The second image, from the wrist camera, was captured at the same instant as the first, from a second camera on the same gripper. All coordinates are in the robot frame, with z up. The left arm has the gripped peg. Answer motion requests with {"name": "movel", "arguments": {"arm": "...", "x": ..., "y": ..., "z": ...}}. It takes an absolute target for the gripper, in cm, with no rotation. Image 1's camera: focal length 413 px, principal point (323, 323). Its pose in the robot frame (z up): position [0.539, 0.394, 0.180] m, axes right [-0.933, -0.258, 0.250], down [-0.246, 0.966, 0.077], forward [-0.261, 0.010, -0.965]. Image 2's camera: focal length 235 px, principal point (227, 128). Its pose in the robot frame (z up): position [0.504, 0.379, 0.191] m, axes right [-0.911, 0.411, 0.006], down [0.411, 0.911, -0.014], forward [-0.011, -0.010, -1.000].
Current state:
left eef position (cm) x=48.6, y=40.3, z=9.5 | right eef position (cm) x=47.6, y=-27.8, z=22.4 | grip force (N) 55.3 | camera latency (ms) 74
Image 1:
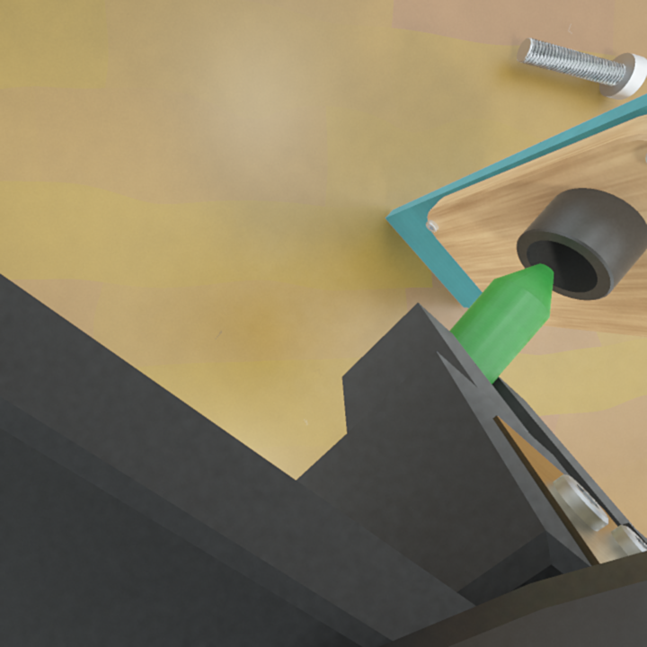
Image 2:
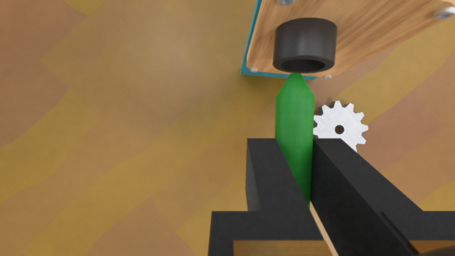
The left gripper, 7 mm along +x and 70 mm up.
{"name": "movel", "arguments": {"arm": "left", "x": 49.3, "y": 40.3, "z": 16.5}}
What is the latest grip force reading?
55.3 N
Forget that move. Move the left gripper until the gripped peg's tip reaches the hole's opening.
{"name": "movel", "arguments": {"arm": "left", "x": 48.2, "y": 40.1, "z": 9.5}}
